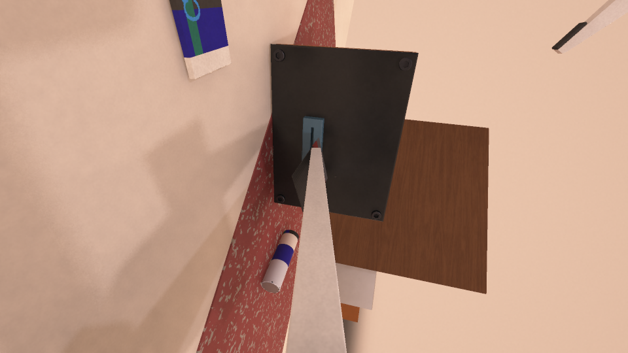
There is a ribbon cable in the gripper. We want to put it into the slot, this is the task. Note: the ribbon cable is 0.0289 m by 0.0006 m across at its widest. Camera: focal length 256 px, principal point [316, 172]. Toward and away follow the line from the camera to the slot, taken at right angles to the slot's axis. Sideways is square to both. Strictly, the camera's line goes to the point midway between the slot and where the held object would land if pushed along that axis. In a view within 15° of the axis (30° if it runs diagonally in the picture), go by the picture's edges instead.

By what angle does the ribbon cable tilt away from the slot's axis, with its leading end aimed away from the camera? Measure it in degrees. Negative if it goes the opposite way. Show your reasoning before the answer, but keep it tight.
Leading end at [323, 158]
30 mm back along its center line: [305, 189]
If it were straight, that would be at [311, 181]
The difference has a component of 11.0 px farther from the camera
At about 1.67 px/mm, that's 11.0 / 1.67 = 6.6 mm
Its back end leans asin(6.6 / 30) = 13° that way, so its leading end points closer to the camera
=> -13
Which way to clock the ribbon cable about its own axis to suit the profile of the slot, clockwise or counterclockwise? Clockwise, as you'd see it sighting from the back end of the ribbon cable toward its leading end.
clockwise
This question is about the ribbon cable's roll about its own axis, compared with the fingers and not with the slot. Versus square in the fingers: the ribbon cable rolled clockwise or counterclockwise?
counterclockwise
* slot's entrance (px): [311, 151]
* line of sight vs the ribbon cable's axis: 38°
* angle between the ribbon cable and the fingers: 19°
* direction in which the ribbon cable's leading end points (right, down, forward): [0.33, -0.57, 0.75]
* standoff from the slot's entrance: 2.5 mm
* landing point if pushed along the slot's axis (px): [323, 157]
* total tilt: 13°
